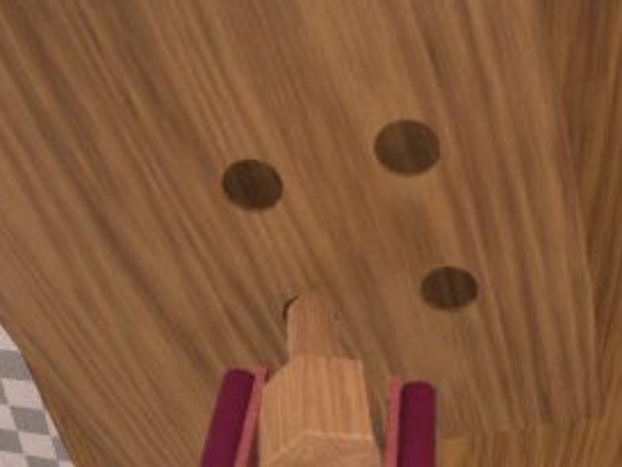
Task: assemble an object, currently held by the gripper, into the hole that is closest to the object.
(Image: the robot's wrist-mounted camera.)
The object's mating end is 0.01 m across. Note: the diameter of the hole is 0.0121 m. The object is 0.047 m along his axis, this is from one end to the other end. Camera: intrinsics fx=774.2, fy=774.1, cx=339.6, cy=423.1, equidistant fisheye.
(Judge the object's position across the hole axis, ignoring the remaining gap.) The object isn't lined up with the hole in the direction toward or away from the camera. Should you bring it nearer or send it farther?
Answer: Farther

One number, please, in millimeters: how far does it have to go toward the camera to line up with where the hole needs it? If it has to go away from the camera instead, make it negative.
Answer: -7 mm

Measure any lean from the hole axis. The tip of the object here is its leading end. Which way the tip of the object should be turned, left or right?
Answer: It should be turned to the right.

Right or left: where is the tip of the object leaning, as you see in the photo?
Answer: left
